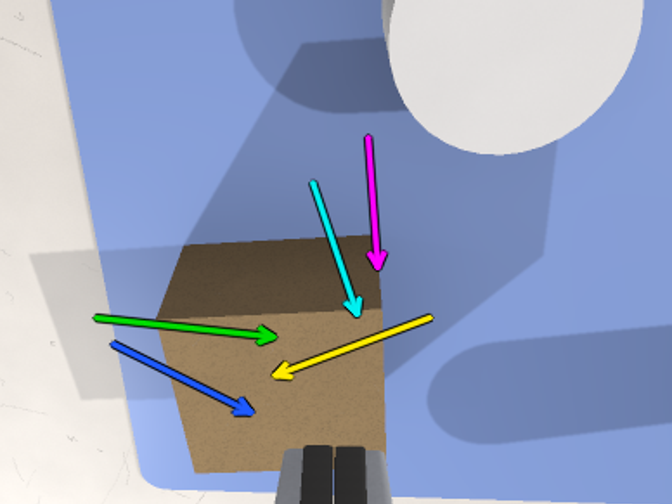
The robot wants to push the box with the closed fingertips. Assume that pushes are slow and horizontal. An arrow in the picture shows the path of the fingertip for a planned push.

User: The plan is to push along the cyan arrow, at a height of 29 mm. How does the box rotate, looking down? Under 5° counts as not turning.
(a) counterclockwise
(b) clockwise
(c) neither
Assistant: b
